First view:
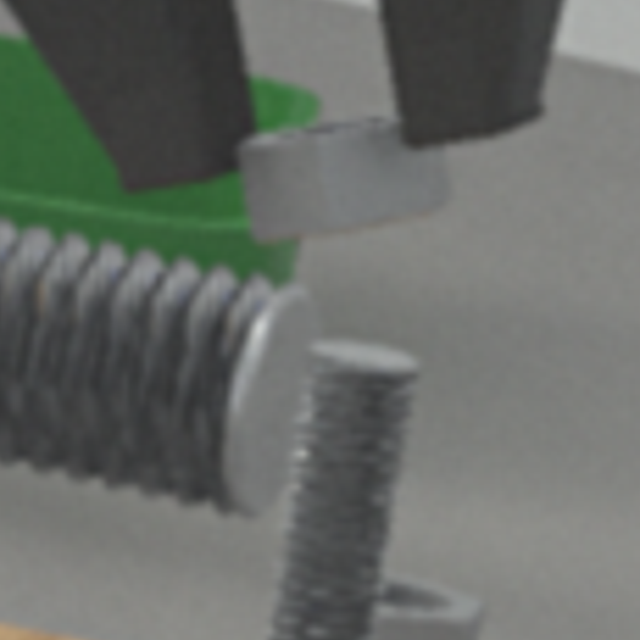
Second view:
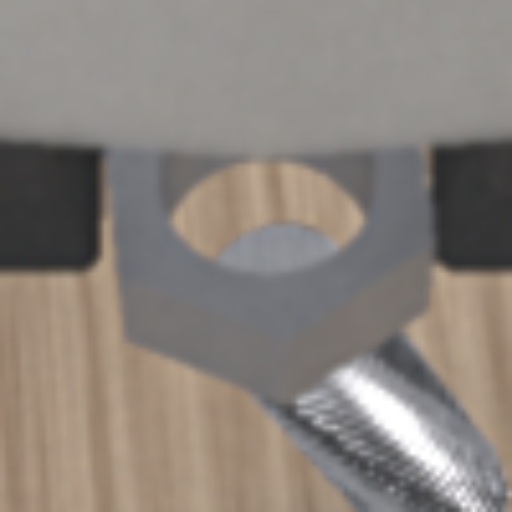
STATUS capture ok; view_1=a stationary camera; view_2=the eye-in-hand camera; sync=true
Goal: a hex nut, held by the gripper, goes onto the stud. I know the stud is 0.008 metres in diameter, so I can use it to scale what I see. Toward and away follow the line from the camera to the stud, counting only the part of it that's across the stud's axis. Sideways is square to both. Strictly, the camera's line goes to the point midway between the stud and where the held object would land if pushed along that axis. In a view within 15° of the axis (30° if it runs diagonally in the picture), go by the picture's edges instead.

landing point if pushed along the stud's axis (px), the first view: [335, 342]
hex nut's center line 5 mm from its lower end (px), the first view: [341, 152]

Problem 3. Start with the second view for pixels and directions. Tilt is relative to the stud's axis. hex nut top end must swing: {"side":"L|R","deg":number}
{"side":"L","deg":16}

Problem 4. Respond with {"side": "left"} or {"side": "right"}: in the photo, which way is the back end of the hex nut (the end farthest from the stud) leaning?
{"side": "right"}
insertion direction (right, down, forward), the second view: [0.34, 0.43, 0.84]
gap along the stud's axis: 8.5 mm
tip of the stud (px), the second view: [271, 295]
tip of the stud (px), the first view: [364, 354]
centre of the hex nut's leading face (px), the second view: [267, 251]
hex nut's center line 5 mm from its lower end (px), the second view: [267, 196]
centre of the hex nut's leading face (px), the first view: [354, 223]

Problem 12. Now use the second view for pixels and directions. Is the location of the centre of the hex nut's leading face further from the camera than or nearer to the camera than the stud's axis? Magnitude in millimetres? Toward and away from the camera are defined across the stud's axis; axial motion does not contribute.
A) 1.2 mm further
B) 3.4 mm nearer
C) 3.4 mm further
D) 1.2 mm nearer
B

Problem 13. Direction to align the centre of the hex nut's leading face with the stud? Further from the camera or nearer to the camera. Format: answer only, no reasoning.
further
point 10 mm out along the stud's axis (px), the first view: [387, 213]
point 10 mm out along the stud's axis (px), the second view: [193, 202]
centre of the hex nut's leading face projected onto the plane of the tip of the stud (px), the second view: [330, 328]
